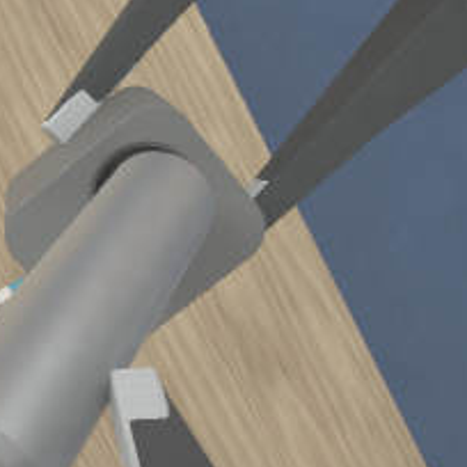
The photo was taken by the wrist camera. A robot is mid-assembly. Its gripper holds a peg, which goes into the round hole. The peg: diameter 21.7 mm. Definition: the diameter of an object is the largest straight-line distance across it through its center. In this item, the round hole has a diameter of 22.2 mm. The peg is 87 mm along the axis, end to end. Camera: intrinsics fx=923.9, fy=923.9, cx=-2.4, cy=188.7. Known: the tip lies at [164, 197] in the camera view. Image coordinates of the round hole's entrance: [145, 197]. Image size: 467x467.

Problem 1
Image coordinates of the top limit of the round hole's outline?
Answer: [147, 147]
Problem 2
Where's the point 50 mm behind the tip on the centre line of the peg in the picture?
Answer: [69, 331]
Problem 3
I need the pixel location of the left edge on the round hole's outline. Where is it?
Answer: [94, 197]
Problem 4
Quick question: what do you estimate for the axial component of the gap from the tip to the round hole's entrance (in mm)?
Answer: 14 mm
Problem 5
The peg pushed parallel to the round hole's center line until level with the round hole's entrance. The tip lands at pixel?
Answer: [153, 182]
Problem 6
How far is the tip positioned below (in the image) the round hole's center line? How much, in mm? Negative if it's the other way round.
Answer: -3
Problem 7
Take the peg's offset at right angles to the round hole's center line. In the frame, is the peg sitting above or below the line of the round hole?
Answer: Above
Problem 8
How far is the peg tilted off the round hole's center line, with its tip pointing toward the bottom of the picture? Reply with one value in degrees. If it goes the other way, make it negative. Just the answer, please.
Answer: -13
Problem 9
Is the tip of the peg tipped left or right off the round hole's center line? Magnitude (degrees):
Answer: Right, 25°
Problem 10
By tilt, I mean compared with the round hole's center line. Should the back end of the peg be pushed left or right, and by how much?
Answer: Right, 25°
